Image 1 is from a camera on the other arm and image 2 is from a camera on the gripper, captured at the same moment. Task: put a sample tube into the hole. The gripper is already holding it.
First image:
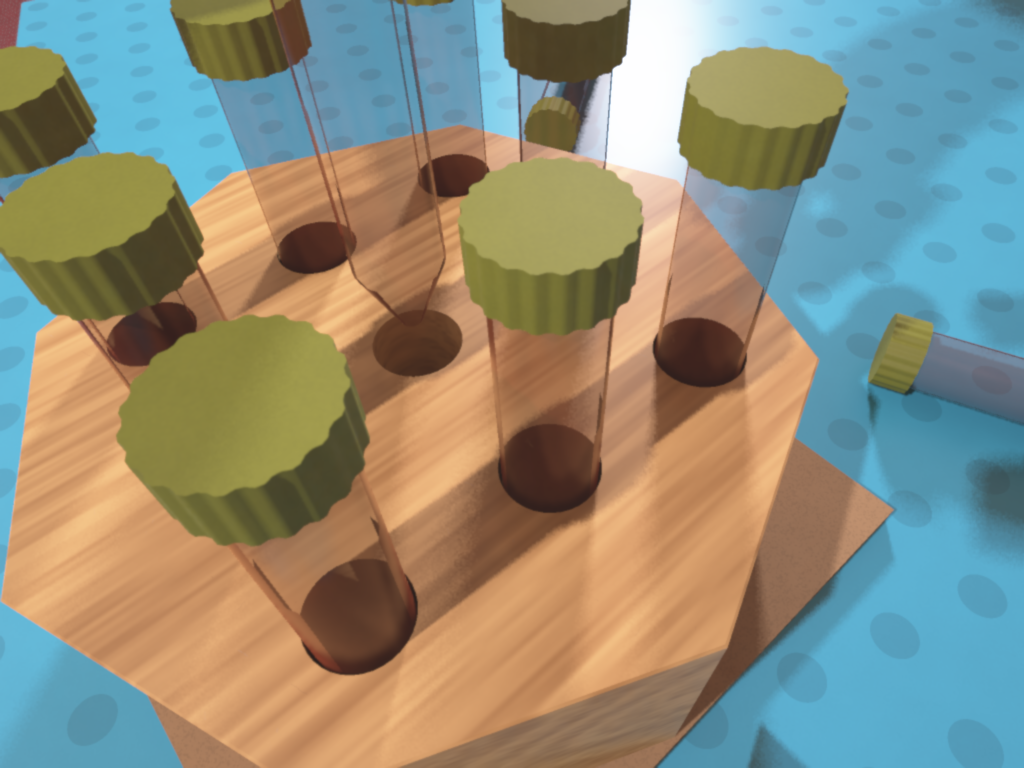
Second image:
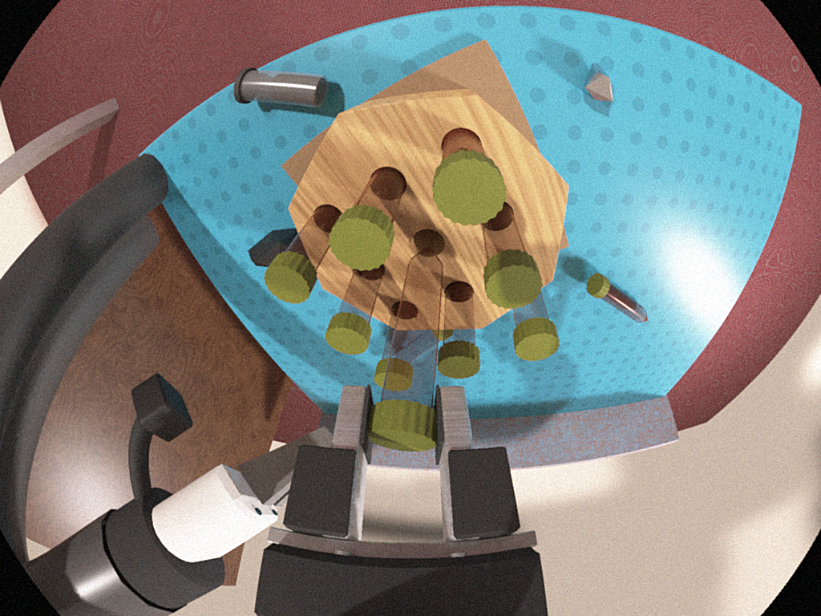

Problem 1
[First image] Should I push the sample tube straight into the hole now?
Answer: Yes. It's lined up and straight, so guide it straight in.
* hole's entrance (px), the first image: (417, 341)
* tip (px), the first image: (412, 318)
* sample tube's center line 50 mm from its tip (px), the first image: (373, 148)
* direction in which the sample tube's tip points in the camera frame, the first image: [0.04, 0.61, 0.79]
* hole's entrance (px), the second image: (428, 243)
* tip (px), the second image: (427, 249)
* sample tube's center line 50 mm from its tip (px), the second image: (421, 300)
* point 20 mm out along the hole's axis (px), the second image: (426, 260)
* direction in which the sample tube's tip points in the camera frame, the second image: [0.12, -0.71, 0.69]
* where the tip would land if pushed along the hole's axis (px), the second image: (428, 243)
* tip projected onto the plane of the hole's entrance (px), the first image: (416, 340)
